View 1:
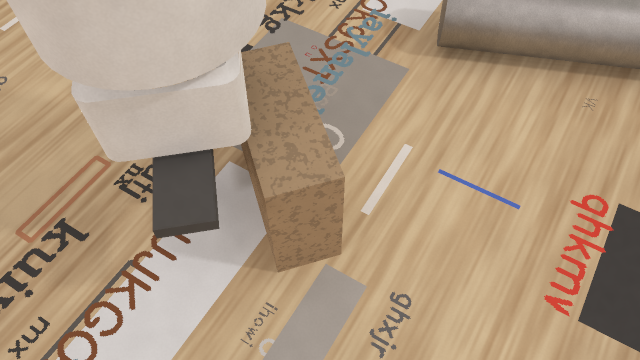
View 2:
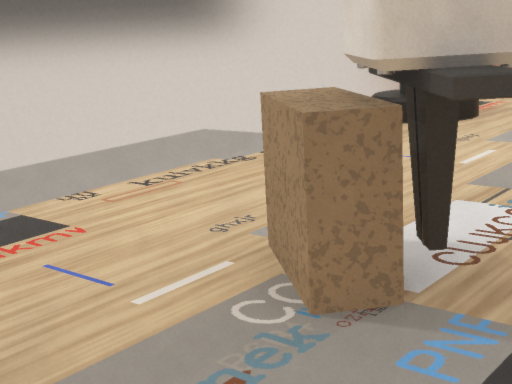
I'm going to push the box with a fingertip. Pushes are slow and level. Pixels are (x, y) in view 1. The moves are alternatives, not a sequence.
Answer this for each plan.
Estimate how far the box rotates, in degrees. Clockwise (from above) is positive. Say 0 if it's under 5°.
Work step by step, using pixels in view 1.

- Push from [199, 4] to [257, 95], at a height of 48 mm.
Center of mass: [283, 158]
The line of the push goes through the center of mass.
That leaves almost no lever to turn it.
Answer: 0

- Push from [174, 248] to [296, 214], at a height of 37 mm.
Center of mass: [283, 158]
Looking along the push, its line passes 32 mm right of the center of mass.
Pushing on the right turns it counterclockwise.
Answer: -19

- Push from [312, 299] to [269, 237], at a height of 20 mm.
Center of mass: [283, 158]
Looking along the push, its line passes 22 mm left of the center of mass.
Pushing on the left turns it clockwise.
Answer: 13
